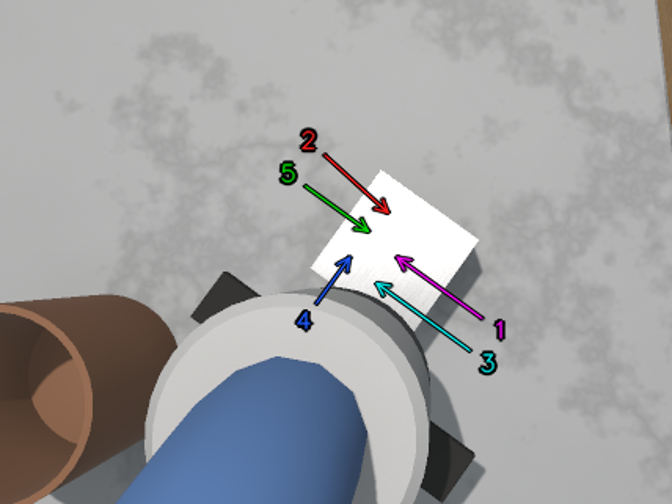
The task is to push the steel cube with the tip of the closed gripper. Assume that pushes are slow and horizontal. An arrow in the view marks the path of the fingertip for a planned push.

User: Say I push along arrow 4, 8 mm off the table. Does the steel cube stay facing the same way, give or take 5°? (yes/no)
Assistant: no
